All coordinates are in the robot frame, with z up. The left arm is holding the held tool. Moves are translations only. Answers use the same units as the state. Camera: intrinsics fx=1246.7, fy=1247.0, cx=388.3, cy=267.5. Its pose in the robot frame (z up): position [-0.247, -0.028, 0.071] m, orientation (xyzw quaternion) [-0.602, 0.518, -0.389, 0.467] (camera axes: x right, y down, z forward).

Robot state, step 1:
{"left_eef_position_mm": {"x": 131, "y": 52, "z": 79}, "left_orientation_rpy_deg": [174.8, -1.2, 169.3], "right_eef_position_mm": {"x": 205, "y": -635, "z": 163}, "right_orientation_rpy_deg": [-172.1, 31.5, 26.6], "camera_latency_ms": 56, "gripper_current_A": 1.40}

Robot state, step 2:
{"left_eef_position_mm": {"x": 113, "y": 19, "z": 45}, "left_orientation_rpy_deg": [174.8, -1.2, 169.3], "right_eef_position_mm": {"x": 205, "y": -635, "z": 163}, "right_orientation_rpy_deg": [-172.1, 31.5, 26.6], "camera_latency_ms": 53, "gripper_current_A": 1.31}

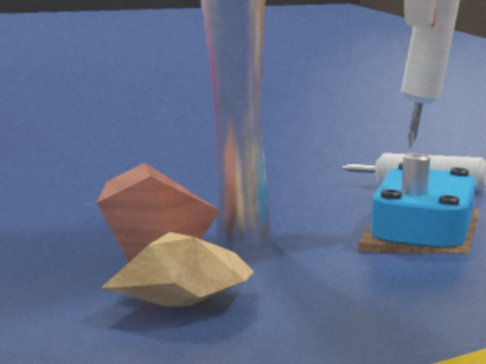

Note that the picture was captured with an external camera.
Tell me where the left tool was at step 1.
{"x": 131, "y": 52, "z": 79}

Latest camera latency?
53 ms

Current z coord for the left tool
45
